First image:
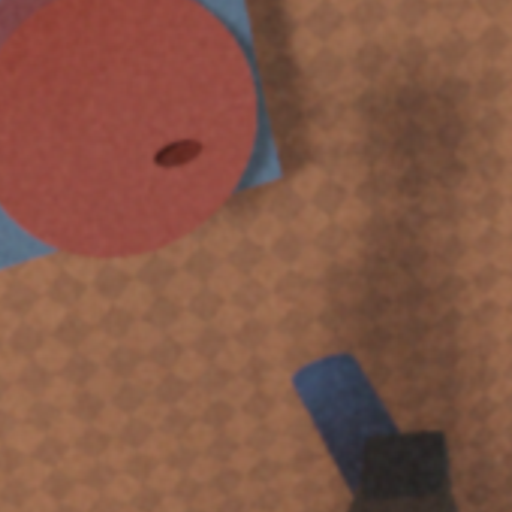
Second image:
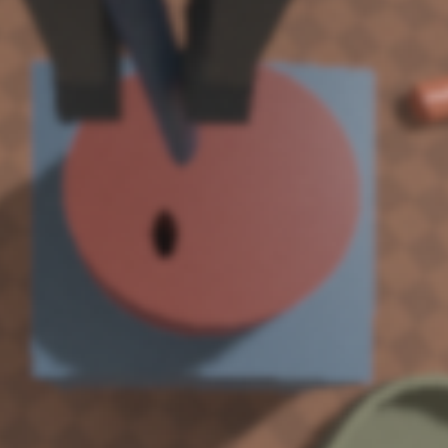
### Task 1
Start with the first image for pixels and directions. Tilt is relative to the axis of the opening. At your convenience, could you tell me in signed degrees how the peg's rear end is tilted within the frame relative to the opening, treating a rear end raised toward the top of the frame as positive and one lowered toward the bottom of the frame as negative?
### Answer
-7°
